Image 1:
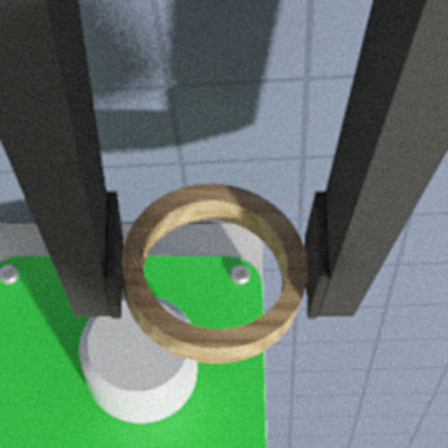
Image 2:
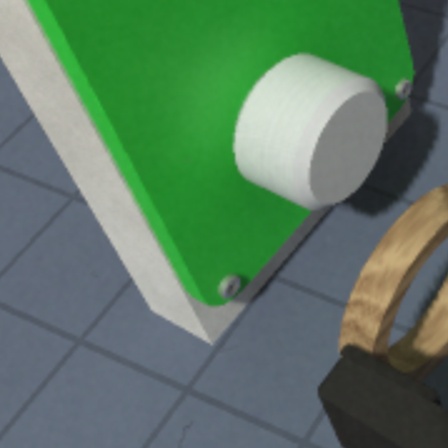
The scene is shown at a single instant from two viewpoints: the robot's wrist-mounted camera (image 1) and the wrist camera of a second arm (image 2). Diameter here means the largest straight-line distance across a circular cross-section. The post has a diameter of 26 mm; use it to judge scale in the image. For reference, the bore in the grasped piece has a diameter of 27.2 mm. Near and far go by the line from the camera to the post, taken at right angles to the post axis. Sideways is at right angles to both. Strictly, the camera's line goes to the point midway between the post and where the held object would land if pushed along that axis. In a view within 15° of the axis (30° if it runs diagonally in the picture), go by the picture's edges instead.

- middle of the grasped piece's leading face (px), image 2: [410, 277]
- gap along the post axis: 24 mm
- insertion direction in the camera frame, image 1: [0.00, 0.28, 0.96]
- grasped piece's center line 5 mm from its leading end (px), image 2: [434, 291]
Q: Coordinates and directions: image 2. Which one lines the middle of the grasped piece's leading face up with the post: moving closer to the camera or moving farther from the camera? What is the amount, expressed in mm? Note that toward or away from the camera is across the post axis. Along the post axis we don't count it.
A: 4 mm farther
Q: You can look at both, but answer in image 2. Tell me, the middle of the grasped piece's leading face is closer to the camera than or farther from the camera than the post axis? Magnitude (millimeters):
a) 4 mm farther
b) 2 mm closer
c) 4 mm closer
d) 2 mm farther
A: c
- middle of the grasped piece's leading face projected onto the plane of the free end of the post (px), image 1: [209, 330]
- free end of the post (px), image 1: [137, 344]
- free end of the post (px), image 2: [349, 147]
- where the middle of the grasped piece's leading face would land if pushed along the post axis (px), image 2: [298, 222]
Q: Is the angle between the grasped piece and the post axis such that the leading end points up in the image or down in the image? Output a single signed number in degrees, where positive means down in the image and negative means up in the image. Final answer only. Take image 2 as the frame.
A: -5
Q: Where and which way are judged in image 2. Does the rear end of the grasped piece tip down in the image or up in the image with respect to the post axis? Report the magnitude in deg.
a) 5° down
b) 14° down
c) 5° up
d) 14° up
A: a
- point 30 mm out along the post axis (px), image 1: [129, 283]
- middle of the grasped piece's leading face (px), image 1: [212, 280]
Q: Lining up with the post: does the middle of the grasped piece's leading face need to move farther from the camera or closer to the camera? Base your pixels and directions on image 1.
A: closer
